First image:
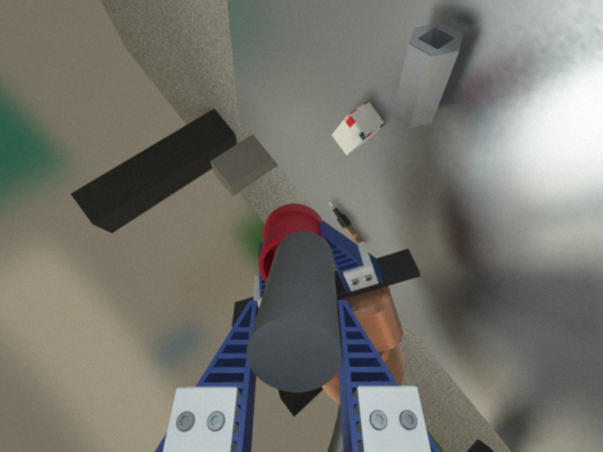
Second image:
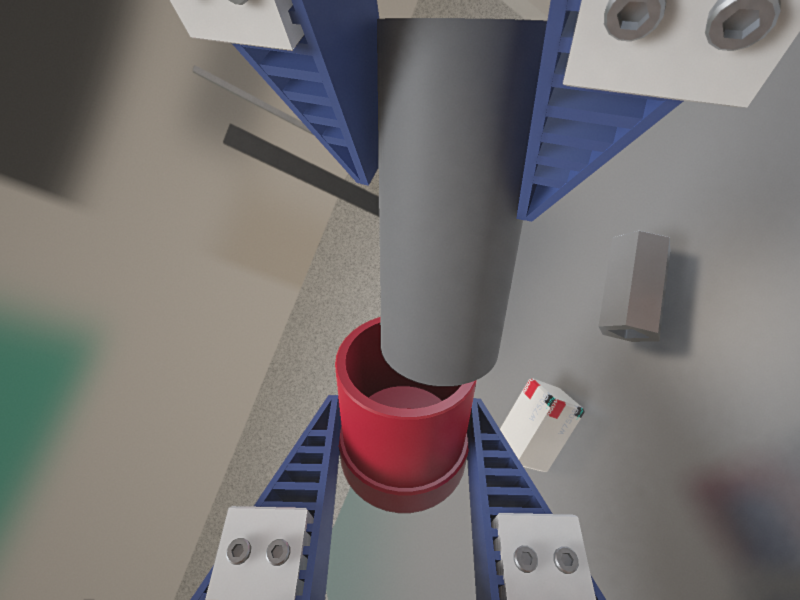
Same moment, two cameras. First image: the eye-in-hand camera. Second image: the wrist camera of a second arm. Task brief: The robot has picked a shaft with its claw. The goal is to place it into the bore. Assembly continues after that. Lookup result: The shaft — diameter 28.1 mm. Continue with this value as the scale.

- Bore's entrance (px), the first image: (292,266)
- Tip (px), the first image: (304,257)
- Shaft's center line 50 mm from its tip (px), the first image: (297,324)
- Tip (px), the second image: (439,344)
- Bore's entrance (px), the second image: (406,358)
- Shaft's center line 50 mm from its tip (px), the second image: (457,122)
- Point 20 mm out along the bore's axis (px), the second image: (409,291)
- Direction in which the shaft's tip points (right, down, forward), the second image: [-0.01, 0.84, 0.54]
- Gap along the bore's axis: 1.5 mm
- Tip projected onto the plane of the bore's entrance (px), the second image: (438,349)
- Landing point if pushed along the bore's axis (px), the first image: (304,256)
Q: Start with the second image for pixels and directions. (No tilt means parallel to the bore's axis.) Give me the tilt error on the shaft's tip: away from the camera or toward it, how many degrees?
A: Toward the camera, 5.7°
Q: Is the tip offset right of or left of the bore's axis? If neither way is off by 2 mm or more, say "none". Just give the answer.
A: Right
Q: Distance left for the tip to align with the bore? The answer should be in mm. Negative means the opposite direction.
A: 7.5
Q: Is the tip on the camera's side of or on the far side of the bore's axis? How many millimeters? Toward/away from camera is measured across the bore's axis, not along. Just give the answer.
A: Far side, 3.9 mm
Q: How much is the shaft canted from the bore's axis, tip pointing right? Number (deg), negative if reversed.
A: 0.7
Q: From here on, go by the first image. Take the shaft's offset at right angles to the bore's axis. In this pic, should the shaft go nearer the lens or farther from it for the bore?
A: Farther
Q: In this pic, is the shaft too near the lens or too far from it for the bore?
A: Too near
